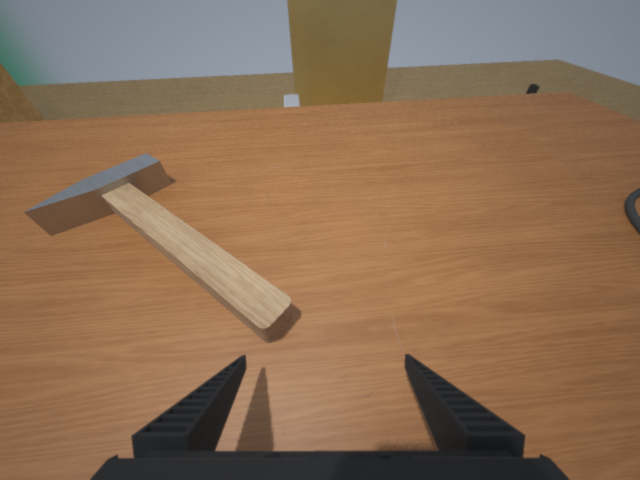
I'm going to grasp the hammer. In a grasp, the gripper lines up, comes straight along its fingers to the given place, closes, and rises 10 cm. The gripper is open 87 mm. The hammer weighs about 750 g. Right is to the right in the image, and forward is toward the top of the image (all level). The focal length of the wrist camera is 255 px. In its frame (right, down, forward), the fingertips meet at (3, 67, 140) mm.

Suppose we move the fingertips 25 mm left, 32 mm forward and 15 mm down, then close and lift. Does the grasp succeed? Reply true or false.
false

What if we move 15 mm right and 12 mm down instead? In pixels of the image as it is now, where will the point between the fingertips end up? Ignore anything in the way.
(350, 368)

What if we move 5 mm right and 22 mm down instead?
(333, 373)

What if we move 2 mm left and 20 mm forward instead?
(320, 326)
